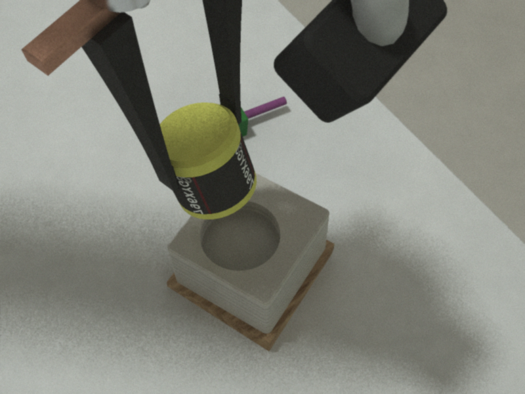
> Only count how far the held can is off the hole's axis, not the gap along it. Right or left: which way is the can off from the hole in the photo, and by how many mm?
Left, 8 mm
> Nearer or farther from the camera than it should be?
farther
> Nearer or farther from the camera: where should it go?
nearer
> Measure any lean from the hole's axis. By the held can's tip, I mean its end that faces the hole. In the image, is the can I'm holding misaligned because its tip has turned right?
Yes
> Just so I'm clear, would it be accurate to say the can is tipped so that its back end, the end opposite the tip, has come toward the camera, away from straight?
No
